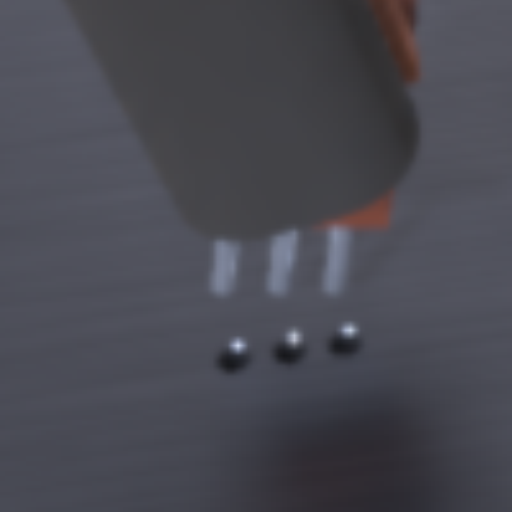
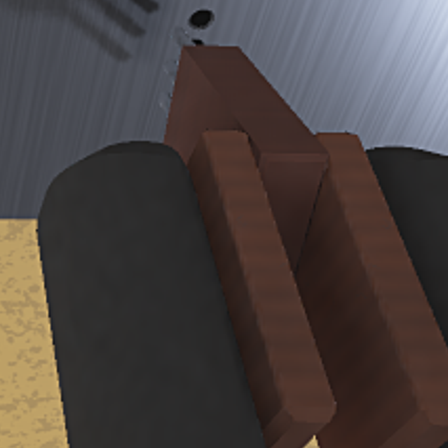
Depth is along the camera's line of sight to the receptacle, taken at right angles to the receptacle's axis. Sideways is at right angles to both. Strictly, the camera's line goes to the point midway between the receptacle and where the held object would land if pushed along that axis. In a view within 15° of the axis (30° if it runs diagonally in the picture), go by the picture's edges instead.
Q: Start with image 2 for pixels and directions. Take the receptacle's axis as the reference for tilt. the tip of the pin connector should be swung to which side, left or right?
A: right
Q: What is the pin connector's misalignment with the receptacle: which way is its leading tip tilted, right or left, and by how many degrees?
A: Left, 6 degrees
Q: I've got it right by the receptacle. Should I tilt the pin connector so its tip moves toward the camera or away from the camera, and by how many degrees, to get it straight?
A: Tip toward the camera, 10°
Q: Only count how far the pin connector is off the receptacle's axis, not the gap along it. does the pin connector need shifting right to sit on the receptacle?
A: yes
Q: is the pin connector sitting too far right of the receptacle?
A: no
